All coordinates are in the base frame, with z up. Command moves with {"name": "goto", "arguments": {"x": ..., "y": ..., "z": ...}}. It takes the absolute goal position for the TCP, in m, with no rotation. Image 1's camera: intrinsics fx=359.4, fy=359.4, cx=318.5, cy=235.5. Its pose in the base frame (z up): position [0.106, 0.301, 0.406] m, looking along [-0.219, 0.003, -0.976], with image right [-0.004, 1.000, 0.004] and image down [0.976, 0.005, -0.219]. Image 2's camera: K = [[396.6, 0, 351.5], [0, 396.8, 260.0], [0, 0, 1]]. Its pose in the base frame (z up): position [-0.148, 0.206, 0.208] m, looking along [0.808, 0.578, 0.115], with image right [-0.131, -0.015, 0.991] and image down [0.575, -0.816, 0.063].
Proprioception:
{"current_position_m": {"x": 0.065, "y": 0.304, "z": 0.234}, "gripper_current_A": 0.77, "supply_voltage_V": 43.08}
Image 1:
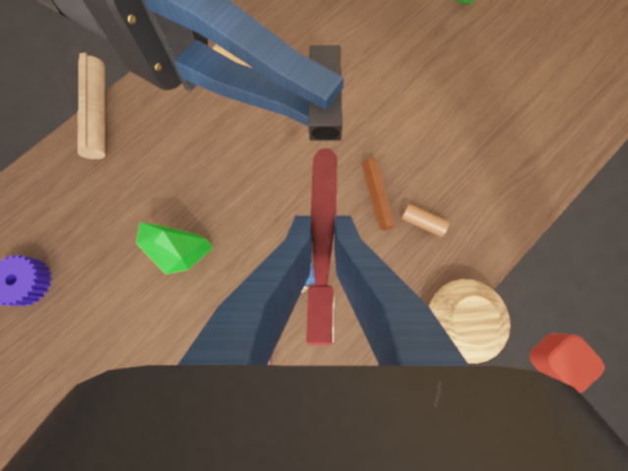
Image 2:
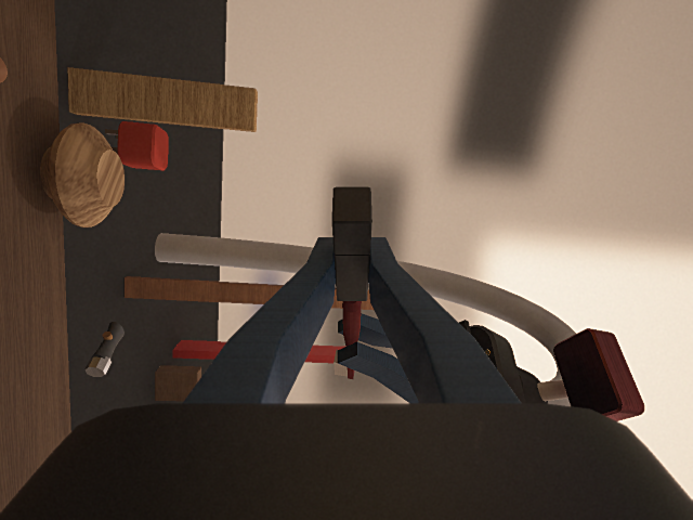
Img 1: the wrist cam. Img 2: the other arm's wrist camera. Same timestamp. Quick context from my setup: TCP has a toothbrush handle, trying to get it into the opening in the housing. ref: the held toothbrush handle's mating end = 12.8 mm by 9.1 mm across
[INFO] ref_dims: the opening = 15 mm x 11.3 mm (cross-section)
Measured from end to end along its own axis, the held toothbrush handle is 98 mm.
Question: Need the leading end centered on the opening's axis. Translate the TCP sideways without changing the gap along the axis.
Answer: {"name": "goto", "arguments": {"x": 0.065, "y": 0.304, "z": 0.234}}
